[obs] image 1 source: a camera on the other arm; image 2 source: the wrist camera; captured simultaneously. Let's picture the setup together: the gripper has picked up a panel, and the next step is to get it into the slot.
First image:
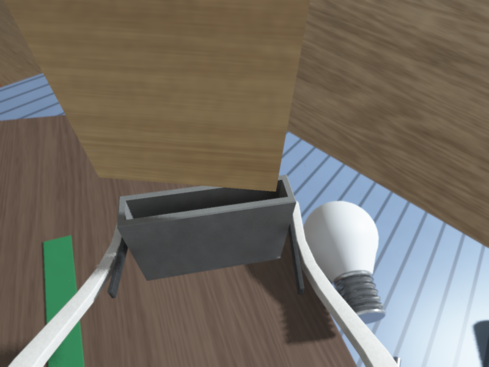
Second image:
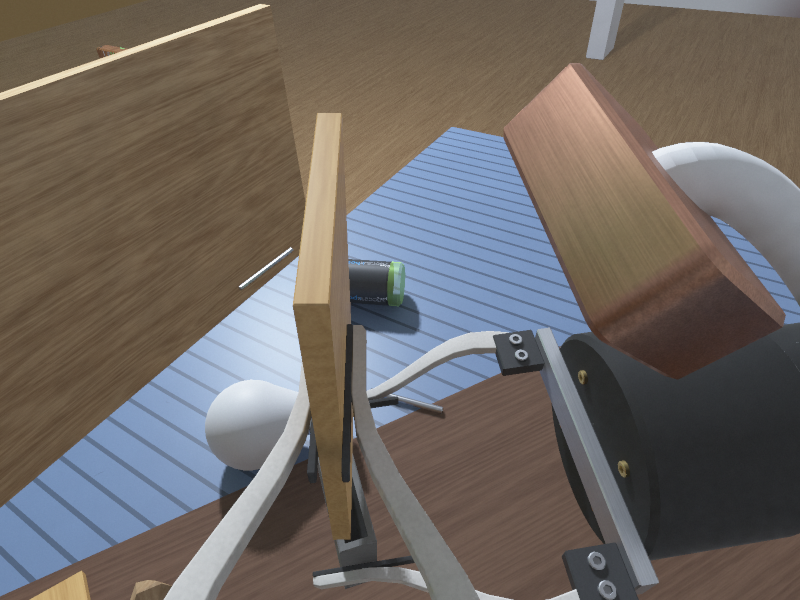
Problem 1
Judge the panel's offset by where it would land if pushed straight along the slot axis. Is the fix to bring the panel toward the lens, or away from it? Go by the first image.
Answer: Away from the lens, 1.9 mm.

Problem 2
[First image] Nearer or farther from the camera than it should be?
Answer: nearer

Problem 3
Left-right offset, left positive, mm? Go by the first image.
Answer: 4.9 mm

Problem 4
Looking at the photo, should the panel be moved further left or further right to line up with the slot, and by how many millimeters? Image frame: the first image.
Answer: Further right, 4.9 mm

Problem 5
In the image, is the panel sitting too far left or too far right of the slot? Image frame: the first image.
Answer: Left

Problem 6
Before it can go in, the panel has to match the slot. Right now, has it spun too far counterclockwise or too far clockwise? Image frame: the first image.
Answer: clockwise
